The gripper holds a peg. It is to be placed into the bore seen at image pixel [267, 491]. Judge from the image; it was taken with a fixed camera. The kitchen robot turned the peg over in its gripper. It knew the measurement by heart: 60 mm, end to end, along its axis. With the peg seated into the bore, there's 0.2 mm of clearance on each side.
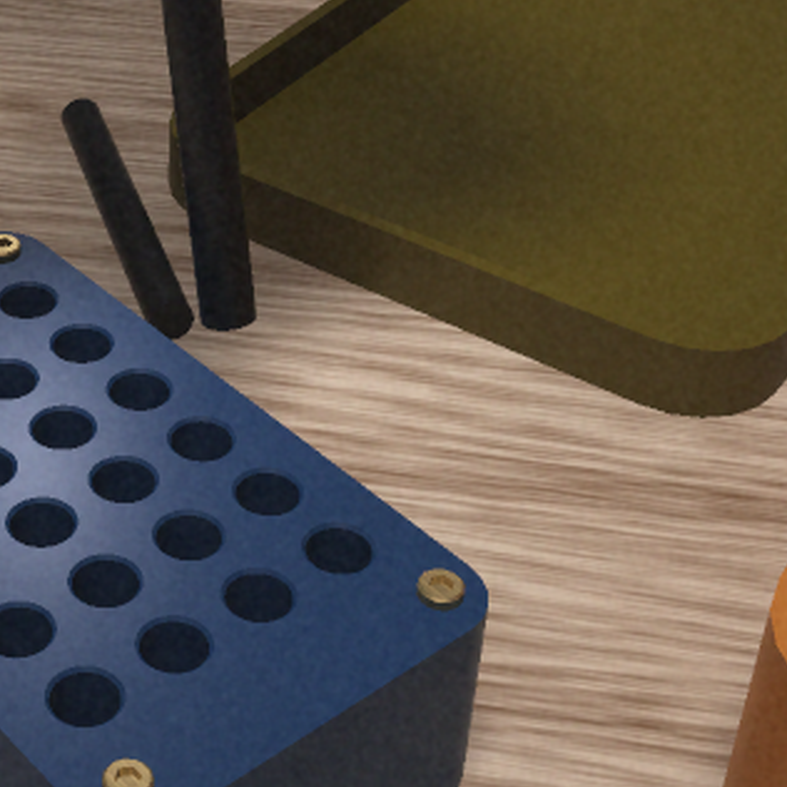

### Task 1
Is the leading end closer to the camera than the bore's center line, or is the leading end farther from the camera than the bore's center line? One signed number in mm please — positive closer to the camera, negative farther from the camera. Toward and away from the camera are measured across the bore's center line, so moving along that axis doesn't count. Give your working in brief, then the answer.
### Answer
Leading end at (228,318), bore at (267,491)
Gap along the axis ≈ 4.5 mm
Pushed straight in, it lands at (227,347)
Its miss has a component of 141.1 px farther from the camera
Scale that way ≈ 5.44 px/mm
Offset = 141.1 / 5.44 = 25.9 mm
Final answer: -25.9
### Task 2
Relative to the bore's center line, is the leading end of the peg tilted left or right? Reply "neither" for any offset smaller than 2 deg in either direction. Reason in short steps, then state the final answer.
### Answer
Leading end at (228,318)
30 mm back along its center line: (201,86)
If it were straight, that would be at (236,106)
The difference has a component of 37.4 px left
At about 8.75 px/mm, that's 37.4 / 8.75 = 4.3 mm
Its upper end leans asin(4.3 / 30) = 8° that way, so its leading end points right
Final answer: Right
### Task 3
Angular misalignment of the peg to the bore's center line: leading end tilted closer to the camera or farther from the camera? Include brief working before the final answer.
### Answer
If it were straight, the peg would be seen about 53° from end-on
It's seen about 65° from end-on
Its upper end leans 65 - 53 = 12° farther from the camera, so its leading end points closer to the camera
Final answer: Closer
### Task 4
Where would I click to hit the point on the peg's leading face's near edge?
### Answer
(226,330)
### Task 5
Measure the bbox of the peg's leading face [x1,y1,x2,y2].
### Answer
[200, 306, 256, 330]
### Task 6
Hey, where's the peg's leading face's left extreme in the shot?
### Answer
(200,320)
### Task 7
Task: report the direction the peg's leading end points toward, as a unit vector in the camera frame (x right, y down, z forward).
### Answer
[0.14, 0.91, 0.38]
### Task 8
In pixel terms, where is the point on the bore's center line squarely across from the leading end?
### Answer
(269,461)
